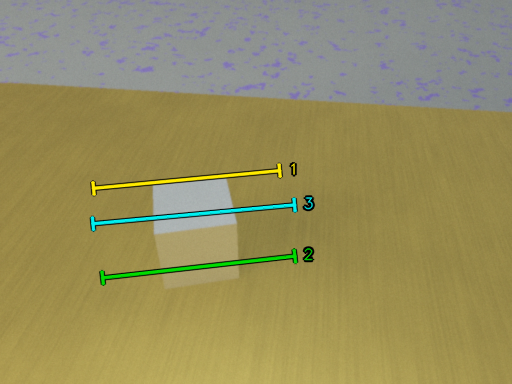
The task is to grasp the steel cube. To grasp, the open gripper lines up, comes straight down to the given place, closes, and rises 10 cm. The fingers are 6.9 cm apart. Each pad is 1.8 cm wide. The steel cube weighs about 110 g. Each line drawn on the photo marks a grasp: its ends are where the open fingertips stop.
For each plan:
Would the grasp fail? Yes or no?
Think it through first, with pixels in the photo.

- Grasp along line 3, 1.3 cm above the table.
Open fingertips: (92, 223) and (294, 204)
Way in: clear.
The fingers overlap it by 1.1 cm from their tips.
Width at the pads: 2.4 cm
Once gripped, the pads press on it head-on.
Weight: about 110 g
Center of mass: (195, 231), 0.7 cm horizontally from the middle of where it's gripped
The pads can hold that.
Answer: No
